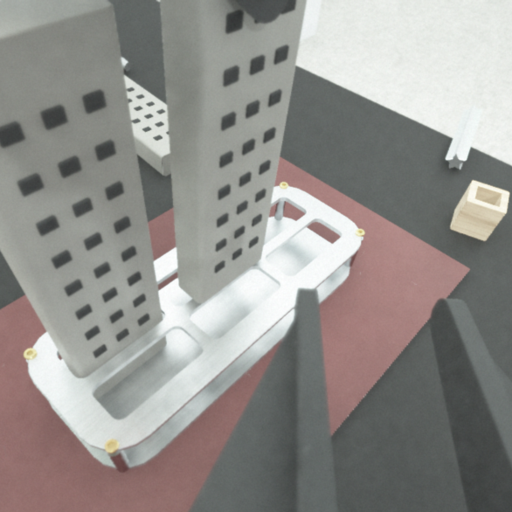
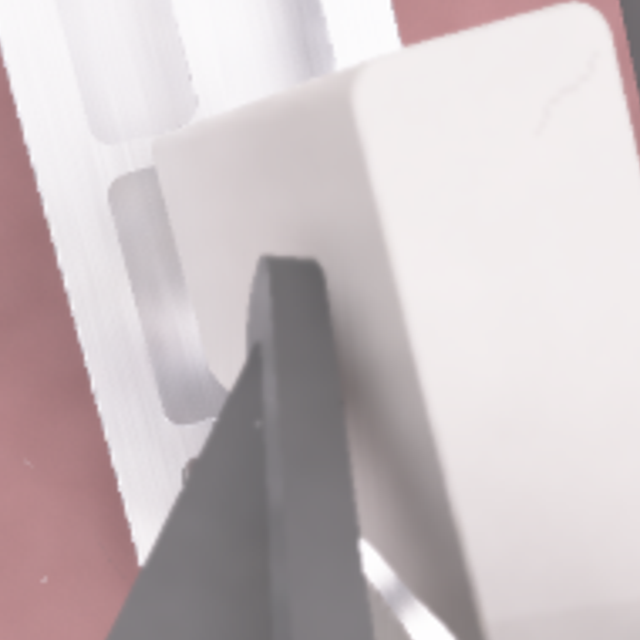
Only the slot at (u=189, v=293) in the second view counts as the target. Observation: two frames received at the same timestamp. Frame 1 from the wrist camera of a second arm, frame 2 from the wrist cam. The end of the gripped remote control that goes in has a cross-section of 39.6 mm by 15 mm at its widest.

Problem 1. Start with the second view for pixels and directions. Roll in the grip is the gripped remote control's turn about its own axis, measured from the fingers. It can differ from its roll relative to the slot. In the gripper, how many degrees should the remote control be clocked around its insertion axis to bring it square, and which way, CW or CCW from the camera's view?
20° CW

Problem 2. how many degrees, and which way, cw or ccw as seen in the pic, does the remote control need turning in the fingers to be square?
20° cw

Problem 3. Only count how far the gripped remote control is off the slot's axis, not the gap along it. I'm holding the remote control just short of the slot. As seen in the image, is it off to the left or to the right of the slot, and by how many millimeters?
To the right, 5.5 mm

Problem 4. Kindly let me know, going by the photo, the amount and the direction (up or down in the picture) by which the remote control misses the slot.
Up, 7.4 mm
